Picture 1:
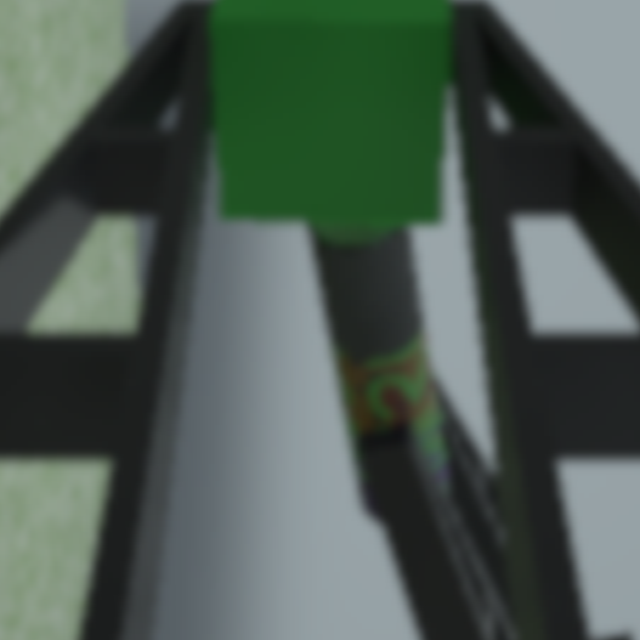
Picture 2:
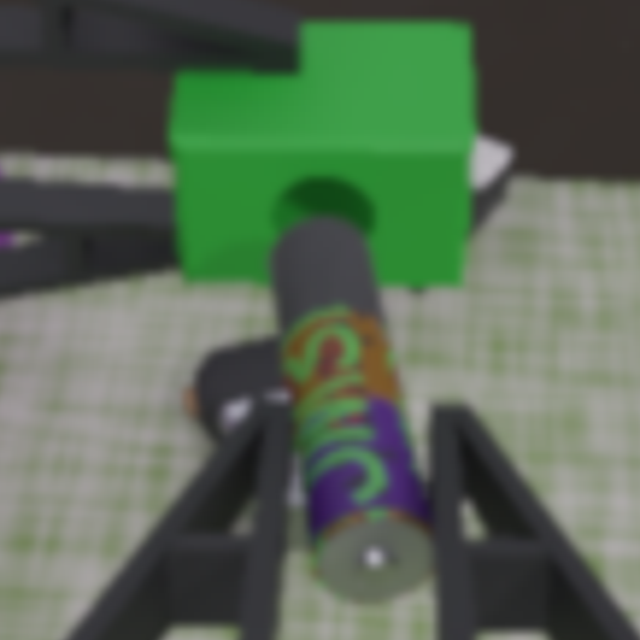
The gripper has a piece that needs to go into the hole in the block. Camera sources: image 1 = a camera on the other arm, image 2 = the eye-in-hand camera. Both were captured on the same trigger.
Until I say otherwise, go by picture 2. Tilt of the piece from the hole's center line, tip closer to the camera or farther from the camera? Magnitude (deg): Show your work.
If it were straight, the piece would be seen about 41° from end-on
It's seen about 34° from end-on
Its back end leans 41 - 34 = 7° closer to the camera, so its tip points farther from the camera
=> 7 degrees farther

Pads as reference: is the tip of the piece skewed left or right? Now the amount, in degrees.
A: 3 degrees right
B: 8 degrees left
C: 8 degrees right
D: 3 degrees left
B

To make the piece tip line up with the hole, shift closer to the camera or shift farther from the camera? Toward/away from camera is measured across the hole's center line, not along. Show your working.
Picture 2: tip at [319, 259], hole at [323, 217]
Picture 1: tip at [356, 212], hole at [343, 140]
Let g be the gap along the axis, d the offset away from picture 2's camera, and s the offset to the right in picture 2
s ≈ -0.3 mm
In picture 2 it looks 4.2 mm out along the axis: 0.64 g + 0.77 d = 4.2
In picture 1 it looks 7.2 mm out along the axis: 0.86 g - 0.52 s = 7.2
Solving: g = 8.2 mm, d = -1.4 mm
=> Farther

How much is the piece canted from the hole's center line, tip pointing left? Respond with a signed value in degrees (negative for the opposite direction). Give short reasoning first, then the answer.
Tip at [319, 259]
30 mm back along its center line: [355, 451]
If it were straight, that would be at [310, 484]
The difference has a component of 43.5 px right
At about 11.34 px/mm, that's 43.5 / 11.34 = 3.8 mm
Its back end leans asin(3.8 / 30) = 7° that way, so its tip points left
=> 7
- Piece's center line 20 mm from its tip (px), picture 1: [380, 351]
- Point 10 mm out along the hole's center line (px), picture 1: [342, 225]
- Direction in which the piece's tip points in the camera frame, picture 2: [-0.11, -0.66, 0.74]
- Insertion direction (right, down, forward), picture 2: [0.03, -0.76, 0.65]
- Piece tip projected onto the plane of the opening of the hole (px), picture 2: [321, 207]
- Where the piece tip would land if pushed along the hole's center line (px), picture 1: [357, 141]
